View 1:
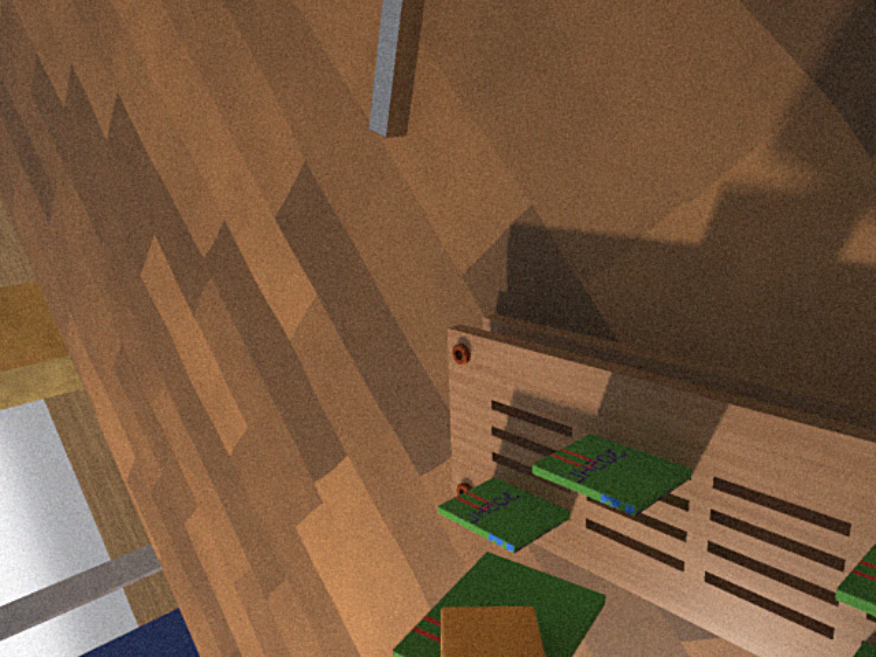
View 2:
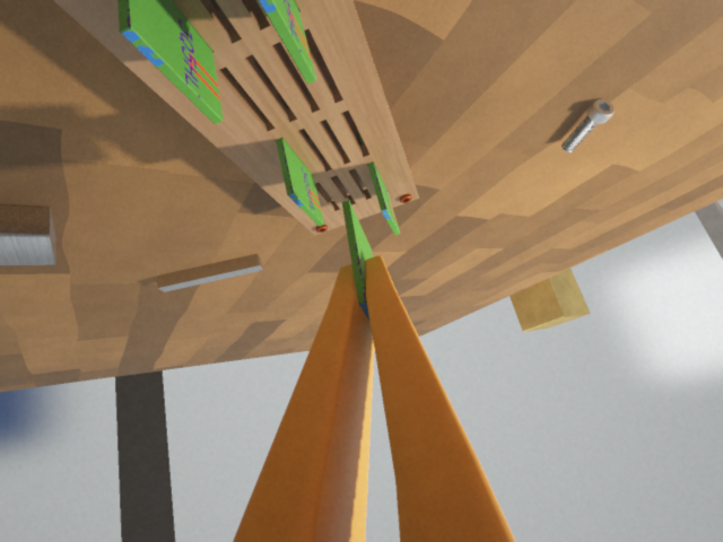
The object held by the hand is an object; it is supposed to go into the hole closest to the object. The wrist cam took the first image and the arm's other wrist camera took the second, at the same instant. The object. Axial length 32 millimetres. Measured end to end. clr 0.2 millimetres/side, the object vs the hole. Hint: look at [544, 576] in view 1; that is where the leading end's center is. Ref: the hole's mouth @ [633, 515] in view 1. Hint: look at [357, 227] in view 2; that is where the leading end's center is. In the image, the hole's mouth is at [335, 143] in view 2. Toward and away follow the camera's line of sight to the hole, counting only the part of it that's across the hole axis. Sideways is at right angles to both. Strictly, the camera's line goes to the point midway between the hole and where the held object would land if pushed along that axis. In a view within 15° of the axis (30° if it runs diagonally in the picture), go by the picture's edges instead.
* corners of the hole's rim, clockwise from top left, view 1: [586, 490], [687, 531], [686, 542], [586, 500]
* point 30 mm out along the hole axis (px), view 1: [543, 576]
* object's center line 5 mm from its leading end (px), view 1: [532, 590]
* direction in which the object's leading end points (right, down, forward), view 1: [0.52, -0.27, 0.81]
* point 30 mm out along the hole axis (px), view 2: [357, 227]
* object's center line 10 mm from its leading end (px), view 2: [362, 254]
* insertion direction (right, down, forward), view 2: [-0.23, -0.92, 0.33]
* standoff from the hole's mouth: 29.9 mm
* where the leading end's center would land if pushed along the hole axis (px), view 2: [335, 143]
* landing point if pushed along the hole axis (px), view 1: [634, 515]
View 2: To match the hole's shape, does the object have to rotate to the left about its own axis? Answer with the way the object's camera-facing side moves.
yes
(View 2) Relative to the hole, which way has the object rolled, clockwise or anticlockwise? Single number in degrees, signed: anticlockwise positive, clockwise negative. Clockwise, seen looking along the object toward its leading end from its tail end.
-3
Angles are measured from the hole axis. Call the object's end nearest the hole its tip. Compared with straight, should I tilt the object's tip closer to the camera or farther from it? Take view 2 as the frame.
Closer to the camera.
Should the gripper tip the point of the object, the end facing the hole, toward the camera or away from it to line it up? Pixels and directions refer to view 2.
Toward the camera
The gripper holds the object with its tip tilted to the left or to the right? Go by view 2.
The tip is tilted to the right.
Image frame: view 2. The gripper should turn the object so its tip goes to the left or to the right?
So the tip goes to the left.
